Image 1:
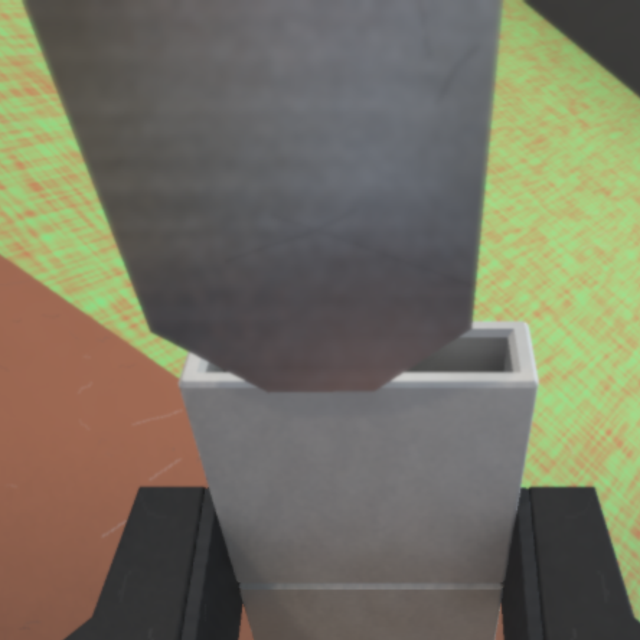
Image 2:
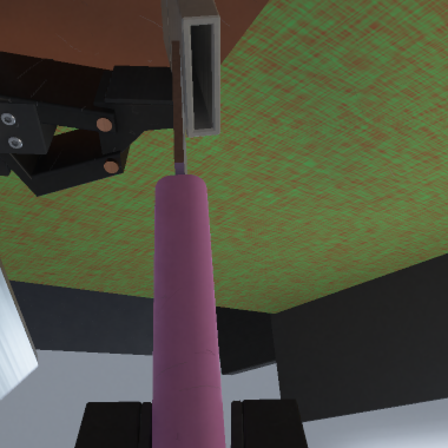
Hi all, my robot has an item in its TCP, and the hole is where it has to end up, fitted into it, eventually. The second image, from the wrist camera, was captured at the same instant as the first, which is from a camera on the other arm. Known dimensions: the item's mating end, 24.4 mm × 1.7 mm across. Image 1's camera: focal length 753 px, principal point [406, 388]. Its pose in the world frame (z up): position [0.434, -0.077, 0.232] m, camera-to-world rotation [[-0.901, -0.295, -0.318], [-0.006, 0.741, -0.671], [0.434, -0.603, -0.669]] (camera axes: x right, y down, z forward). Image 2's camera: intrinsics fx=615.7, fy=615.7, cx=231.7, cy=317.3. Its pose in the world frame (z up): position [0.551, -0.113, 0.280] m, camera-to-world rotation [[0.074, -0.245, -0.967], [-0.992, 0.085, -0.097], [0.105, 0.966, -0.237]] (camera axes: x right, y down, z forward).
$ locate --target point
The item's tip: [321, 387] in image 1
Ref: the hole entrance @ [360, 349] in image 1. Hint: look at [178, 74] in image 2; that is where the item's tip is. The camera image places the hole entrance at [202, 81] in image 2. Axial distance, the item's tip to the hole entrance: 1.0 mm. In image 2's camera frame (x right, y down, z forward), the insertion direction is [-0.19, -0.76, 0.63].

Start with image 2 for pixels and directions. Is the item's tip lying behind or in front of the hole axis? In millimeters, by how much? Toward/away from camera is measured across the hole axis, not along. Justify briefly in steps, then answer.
Image 2: tip at [178, 74], hole at [202, 81]
Image 1: tip at [321, 387], hole at [360, 349]
Let g be the gap along the axis, d the offset away from image 2's camera, and s the offset to the right in image 2
s ≈ -5.2 mm
In image 2 it looks -3.3 mm out along the axis: 0.5 g + 0.86 d + 0.03 s = -3.3
In image 1 it looks -3.0 mm out along the axis: 0.75 g + 0.09 d + 0.65 s = -3.0
Solving: g = 1.0 mm, d = -4.2 mm
=> In front, 4.2 mm

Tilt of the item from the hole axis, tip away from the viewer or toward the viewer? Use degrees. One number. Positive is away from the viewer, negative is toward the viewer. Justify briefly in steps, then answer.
Tip at [178, 74]
50 mm back along its center line: [183, 208]
If it were straight, that would be at [212, 206]
The difference has a component of 5.5 px toward the viewer
At about 4.03 px/mm, that's 5.5 / 4.03 = 1.4 mm
Its tail end leans asin(1.4 / 50) = 2° that way, so its tip points away from the viewer
=> 2

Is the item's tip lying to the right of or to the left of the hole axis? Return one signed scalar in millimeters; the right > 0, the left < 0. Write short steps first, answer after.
Tip at [178, 74], hole at [202, 81]
Gap along the axis ≈ 1.0 mm
Pushed straight in, it lands at [178, 72]
Its miss has a component of 21.1 px to the left
Scale that way ≈ 4.06 px/mm
Offset = 21.1 / 4.06 = 5.2 mm
=> -5.2

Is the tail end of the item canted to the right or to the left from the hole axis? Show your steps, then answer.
Tip at [178, 74]
50 mm back along its center line: [183, 208]
If it were straight, that would be at [212, 206]
The difference has a component of 29.0 px to the left
At about 5.21 px/mm, that's 29.0 / 5.21 = 5.6 mm
Its tail end leans asin(5.6 / 50) = 6° that way, so its tip points to the right
=> Left
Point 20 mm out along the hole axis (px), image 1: [348, 144]
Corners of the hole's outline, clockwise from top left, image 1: [214, 332], [508, 332], [514, 368], [204, 368]
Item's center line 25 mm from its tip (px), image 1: [283, 121]
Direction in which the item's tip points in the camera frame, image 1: [0.00, 0.63, 0.78]
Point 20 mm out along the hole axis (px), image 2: [216, 126]
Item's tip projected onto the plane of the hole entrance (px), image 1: [322, 396]

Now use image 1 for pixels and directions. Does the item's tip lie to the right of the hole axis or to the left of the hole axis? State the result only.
Left

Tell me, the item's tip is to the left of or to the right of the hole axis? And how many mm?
Left, 3.7 mm
